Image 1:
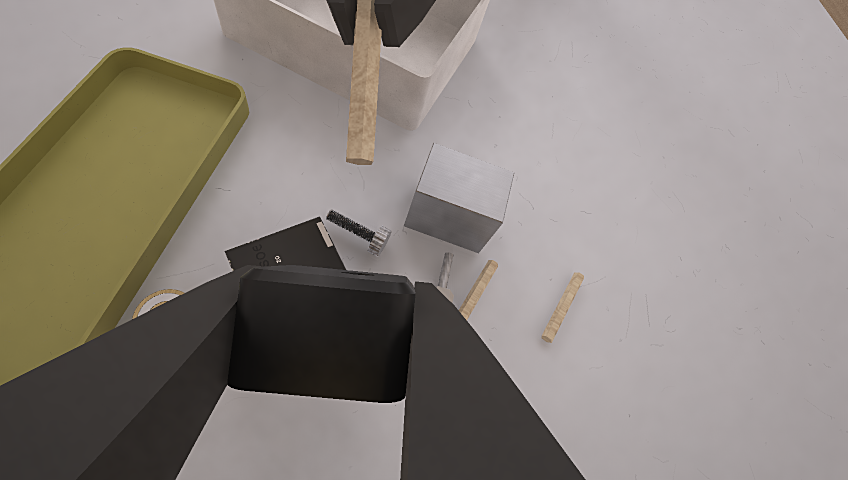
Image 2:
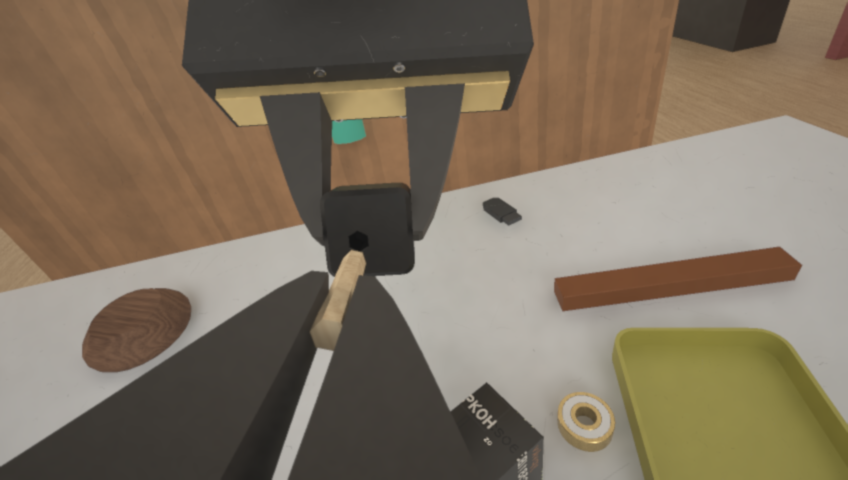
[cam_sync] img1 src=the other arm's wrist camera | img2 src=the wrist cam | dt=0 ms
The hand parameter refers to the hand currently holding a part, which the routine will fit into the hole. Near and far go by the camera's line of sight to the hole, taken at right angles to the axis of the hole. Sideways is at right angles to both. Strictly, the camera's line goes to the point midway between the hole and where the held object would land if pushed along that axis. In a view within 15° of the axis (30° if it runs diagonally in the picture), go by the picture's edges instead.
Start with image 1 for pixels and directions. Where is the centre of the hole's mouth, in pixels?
[357, 273]
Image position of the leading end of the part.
[359, 161]
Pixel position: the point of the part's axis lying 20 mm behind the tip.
[364, 86]
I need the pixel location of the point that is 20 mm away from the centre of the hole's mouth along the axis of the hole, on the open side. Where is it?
[366, 196]
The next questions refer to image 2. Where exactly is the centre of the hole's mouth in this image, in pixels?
[358, 241]
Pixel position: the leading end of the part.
[354, 260]
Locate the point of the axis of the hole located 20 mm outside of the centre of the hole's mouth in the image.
[350, 254]
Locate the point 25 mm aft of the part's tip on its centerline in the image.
[345, 285]
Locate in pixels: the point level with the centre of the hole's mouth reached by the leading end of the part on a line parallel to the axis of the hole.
[364, 241]
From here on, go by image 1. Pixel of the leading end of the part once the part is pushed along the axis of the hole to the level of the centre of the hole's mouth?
[347, 272]
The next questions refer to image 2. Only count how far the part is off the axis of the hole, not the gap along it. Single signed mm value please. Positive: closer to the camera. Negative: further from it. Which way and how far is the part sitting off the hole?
1.6
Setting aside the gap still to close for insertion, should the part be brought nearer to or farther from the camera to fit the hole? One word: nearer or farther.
farther
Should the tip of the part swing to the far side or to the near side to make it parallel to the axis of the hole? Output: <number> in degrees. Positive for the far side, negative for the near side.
-1.2
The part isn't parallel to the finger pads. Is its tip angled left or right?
left
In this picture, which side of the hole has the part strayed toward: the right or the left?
It has strayed toward the right.
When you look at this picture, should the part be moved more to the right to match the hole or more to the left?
left
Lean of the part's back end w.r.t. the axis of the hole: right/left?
right
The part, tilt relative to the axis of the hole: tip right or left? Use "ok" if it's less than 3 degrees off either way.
ok
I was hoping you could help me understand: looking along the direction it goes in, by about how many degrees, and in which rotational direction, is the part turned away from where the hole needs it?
12.4° counterclockwise
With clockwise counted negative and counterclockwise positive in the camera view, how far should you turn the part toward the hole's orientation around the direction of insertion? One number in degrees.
-12.4°
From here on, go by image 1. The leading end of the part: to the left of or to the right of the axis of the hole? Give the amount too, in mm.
2.7 mm left
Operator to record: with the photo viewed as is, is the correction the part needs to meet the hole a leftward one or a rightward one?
Rightward
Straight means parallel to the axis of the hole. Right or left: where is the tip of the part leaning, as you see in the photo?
right
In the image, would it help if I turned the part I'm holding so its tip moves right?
No
